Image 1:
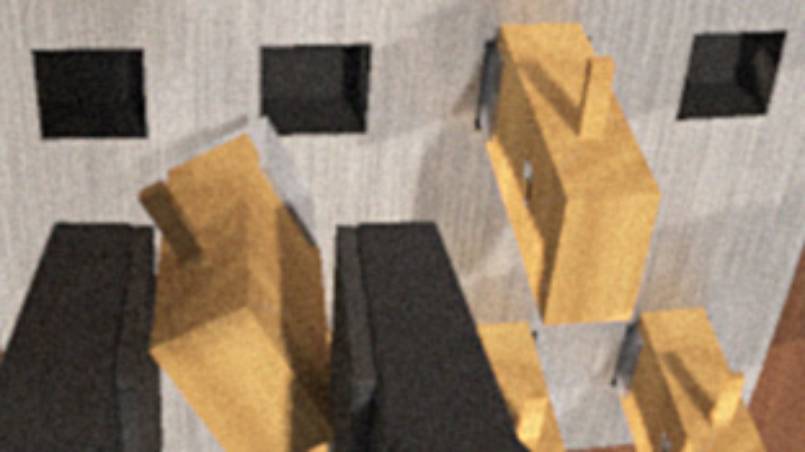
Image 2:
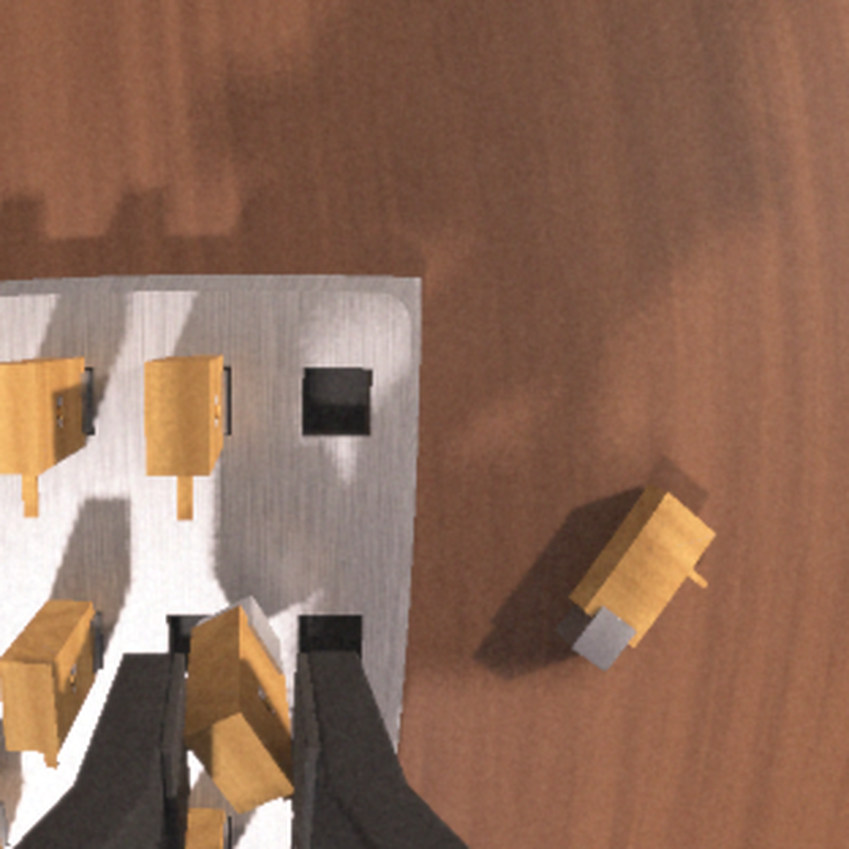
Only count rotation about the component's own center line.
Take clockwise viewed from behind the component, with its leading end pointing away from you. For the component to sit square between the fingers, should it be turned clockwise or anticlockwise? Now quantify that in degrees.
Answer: clockwise, 29 deg
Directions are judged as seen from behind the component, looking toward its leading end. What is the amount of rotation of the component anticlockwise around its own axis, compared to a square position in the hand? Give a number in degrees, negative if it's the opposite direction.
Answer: 29
